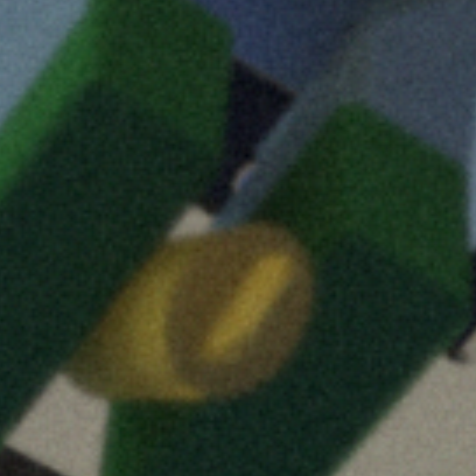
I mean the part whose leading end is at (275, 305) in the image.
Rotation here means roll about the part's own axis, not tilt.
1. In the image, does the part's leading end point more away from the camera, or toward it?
toward

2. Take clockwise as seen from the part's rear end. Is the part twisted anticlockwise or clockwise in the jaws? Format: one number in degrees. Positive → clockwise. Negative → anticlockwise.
-5

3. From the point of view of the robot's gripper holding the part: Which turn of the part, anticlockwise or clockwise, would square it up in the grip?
clockwise
